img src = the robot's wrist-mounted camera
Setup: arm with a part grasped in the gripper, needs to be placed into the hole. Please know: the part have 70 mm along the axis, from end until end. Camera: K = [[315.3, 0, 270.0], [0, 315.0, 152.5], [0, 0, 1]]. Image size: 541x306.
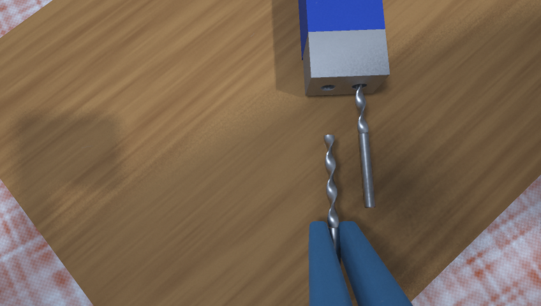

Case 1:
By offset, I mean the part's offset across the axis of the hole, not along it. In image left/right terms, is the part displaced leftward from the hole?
Yes
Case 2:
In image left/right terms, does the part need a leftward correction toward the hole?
No
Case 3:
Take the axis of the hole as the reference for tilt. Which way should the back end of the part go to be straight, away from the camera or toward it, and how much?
Away from the camera, 6 degrees.
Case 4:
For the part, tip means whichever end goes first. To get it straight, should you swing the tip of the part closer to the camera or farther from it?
closer
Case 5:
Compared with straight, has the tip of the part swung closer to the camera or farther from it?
farther
